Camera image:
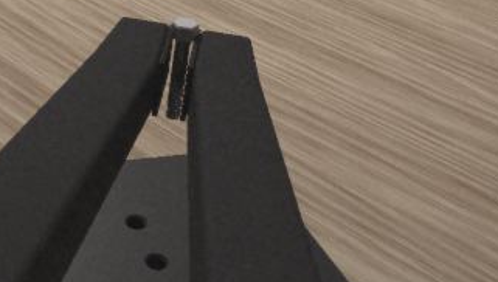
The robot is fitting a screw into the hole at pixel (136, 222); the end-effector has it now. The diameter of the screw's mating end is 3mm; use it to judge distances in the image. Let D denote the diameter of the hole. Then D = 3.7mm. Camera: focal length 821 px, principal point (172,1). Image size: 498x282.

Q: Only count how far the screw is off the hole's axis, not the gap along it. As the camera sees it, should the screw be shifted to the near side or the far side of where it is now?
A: the near side
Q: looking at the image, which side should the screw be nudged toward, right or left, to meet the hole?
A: left
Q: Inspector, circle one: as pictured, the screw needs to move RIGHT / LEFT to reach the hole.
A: Left
